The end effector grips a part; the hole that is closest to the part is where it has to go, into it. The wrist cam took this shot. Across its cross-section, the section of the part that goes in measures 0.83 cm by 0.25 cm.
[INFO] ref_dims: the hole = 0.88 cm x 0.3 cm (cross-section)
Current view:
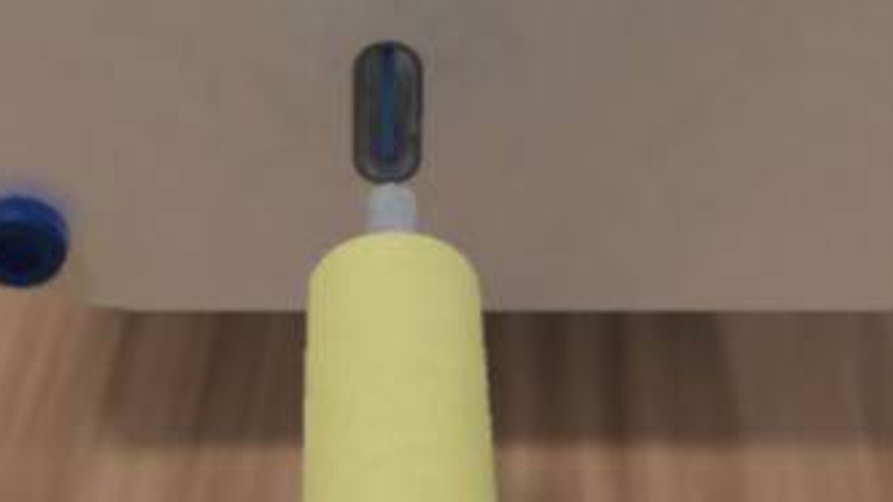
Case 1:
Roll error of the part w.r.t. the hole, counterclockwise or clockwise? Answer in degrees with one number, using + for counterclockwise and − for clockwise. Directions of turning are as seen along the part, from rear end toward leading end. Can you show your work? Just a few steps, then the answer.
Across its leading end, its midline runs from (366, 245) to (415, 245)
Matched to the hole, that would run from (366, 245) to (415, 245)
So it's rolled about 0°
Final answer: 0
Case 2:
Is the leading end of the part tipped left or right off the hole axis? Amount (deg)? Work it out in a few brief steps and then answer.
Leading end at (390, 245)
10 mm back along its center line: (394, 387)
If it were straight, that would be at (393, 385)
The difference has a component of 0.4 px right
At about 21.43 px/mm, that's 0.4 / 21.43 = 0.0 mm
Its rear end leans asin(0.0 / 10) = 0° that way
Final answer: 0°
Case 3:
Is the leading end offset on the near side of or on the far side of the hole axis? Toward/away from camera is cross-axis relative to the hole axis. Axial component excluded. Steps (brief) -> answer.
Leading end at (390, 245), hole at (387, 114)
Gap along the axis ≈ 8.2 mm
Pushed straight in, it lands at (388, 146)
Its miss has a component of 32.3 px to the far side
Scale that way ≈ 14.94 px/mm
Offset = 32.3 / 14.94 = 2.2 mm
Final answer: Far side
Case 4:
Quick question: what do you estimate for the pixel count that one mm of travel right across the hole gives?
18.4
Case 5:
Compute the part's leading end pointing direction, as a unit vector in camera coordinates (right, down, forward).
[0.00, -0.46, 0.89]
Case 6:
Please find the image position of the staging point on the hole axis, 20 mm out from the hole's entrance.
(393, 378)
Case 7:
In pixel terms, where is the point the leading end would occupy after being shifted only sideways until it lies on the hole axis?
(389, 211)
